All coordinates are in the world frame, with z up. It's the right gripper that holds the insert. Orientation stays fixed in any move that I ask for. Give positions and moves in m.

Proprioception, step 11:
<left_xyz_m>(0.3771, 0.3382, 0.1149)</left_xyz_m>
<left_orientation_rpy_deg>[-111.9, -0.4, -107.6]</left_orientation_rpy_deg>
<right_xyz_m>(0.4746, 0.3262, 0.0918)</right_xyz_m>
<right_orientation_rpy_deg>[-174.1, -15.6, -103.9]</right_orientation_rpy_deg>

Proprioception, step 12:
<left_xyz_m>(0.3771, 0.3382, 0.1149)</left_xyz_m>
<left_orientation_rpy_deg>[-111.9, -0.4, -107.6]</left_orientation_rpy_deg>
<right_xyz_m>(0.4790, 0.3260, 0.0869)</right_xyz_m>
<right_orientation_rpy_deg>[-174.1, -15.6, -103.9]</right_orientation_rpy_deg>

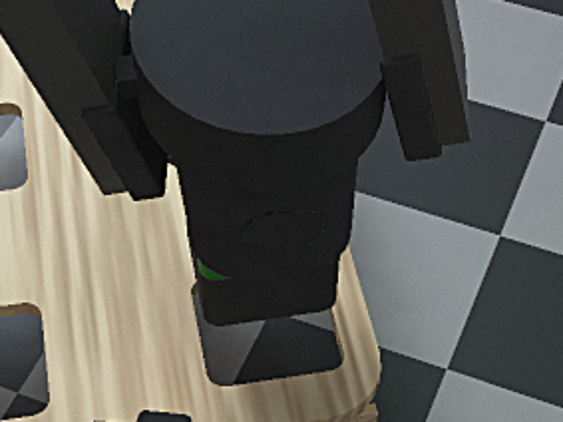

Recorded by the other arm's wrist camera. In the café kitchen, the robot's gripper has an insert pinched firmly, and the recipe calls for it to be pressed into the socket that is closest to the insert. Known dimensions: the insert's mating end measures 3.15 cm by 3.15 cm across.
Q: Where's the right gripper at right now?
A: (0.4790, 0.3260, 0.0869)

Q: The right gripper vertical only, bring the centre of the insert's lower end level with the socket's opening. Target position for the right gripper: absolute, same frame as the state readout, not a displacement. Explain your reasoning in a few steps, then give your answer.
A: Now at (0.4790, 0.3260, 0.0869)
Move by (0.0000, 0.0000, -0.0129)
x: 0.4790 + 0.0000 = 0.4790
y: 0.3260 + 0.0000 = 0.3260
z: 0.0869 - 0.0129 = 0.0740
Answer: (0.4790, 0.3260, 0.0740)
